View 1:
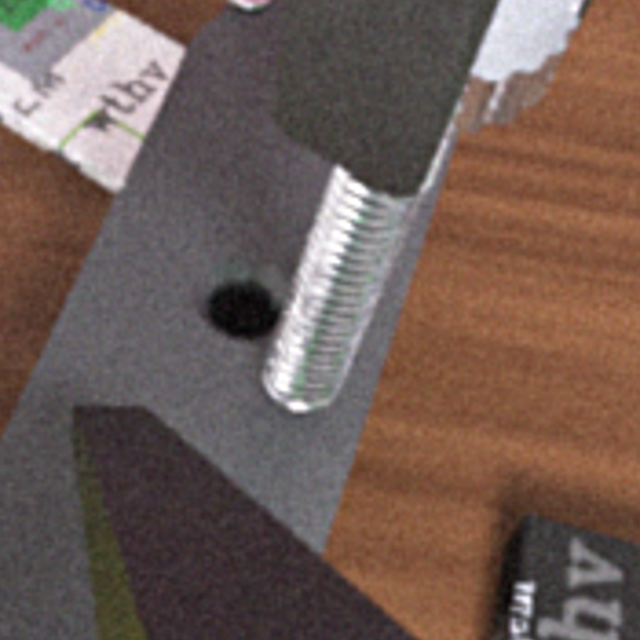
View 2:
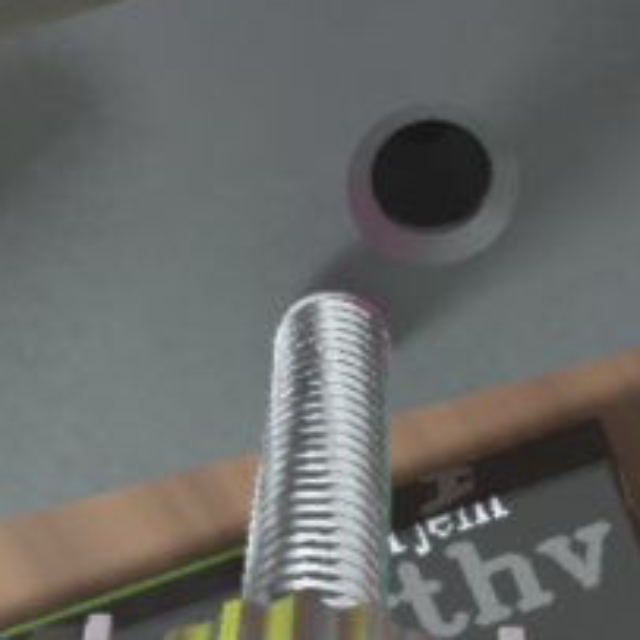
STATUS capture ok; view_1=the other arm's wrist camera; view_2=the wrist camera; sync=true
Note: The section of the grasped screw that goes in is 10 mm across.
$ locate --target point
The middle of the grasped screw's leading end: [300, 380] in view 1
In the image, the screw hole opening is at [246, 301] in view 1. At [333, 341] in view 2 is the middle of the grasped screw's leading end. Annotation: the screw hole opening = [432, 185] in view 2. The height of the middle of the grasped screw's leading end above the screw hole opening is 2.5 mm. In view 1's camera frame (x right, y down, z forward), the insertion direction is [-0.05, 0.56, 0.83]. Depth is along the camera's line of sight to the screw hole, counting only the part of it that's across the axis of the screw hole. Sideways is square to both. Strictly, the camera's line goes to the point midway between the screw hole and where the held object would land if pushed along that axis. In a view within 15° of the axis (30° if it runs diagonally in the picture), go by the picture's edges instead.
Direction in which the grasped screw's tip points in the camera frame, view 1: [-0.04, 0.54, 0.84]
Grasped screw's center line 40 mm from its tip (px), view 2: [315, 593]
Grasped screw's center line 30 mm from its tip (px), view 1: [358, 230]
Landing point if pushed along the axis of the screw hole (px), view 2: [333, 329]

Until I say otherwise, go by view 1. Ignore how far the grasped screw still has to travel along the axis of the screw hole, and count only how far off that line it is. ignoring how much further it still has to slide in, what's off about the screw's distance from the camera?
it's too close

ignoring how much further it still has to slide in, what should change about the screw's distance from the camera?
make it farther

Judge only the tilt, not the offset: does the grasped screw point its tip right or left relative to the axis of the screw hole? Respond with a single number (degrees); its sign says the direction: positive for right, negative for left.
0.1

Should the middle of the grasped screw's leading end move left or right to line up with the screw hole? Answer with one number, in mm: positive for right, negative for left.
-10

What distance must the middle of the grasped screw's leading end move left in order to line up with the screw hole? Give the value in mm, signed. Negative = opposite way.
10
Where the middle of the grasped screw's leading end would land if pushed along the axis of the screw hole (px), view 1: [296, 391]

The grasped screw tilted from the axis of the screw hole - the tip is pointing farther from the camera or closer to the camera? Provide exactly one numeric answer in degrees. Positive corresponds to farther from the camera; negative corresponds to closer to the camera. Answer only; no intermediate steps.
1.4
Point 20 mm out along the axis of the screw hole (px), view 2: [441, 282]
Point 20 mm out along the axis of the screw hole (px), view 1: [278, 200]

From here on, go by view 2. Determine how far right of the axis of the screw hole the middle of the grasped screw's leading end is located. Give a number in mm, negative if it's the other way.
-9

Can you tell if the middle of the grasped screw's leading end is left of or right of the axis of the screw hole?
Left
